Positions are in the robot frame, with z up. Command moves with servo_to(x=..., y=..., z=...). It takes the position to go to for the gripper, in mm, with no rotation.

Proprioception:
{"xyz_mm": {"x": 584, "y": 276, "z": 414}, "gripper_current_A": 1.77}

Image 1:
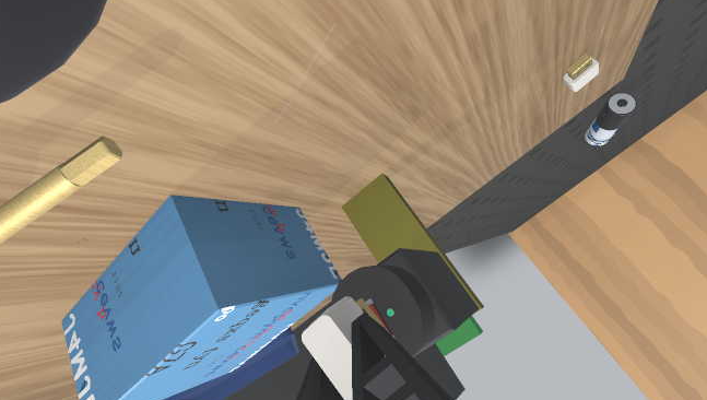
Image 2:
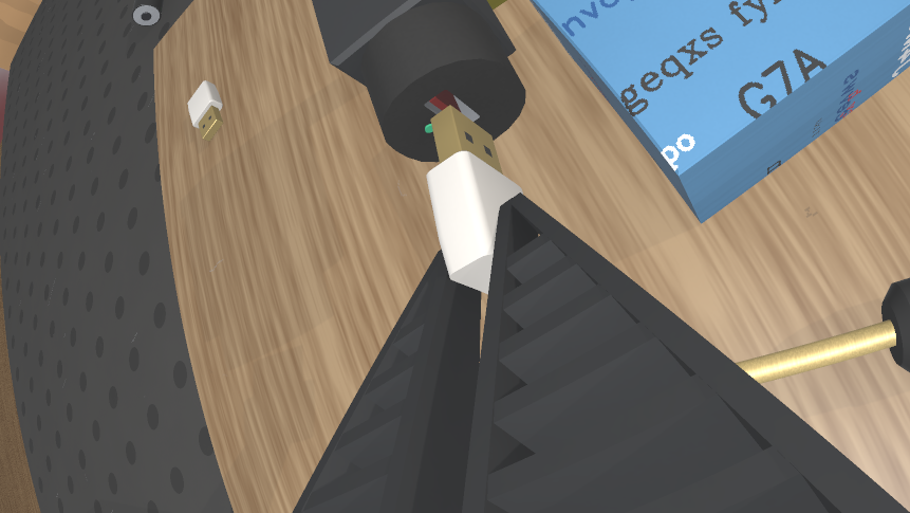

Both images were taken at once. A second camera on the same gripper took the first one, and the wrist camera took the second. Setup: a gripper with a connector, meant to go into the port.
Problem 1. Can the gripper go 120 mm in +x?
servo_to(x=704, y=276, z=414)
